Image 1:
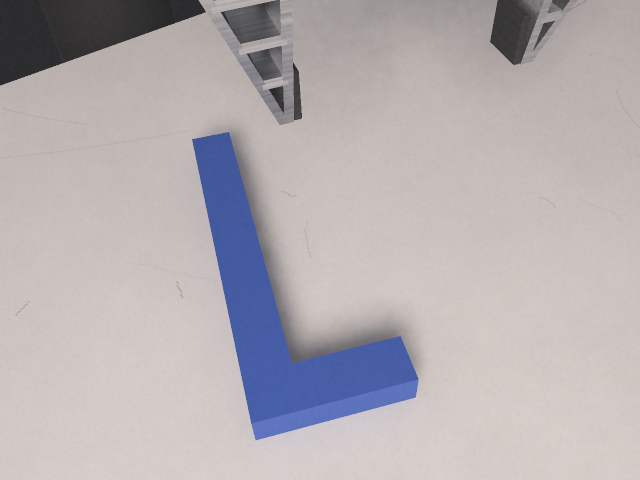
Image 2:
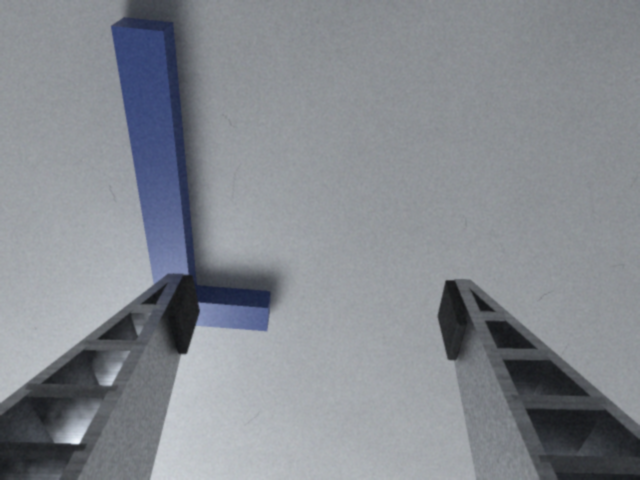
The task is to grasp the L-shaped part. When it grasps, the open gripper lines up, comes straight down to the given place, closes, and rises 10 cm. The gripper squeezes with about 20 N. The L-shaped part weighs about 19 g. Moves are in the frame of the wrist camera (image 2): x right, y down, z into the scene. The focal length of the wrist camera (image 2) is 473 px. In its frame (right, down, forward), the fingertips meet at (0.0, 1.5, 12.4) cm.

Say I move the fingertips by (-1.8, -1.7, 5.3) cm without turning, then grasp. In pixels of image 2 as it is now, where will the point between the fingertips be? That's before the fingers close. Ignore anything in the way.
(269, 233)

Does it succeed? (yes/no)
no
